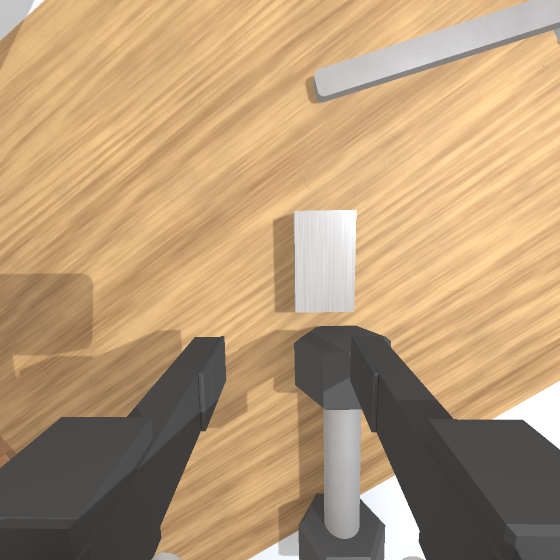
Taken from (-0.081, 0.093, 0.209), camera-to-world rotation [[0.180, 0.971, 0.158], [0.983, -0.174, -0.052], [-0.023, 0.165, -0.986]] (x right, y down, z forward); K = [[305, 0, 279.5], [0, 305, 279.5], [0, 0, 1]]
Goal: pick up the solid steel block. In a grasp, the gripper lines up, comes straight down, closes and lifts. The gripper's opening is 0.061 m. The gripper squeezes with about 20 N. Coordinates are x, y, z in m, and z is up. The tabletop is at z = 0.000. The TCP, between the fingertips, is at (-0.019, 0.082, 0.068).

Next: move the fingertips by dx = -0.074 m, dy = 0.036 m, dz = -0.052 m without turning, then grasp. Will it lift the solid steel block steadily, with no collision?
Yes.
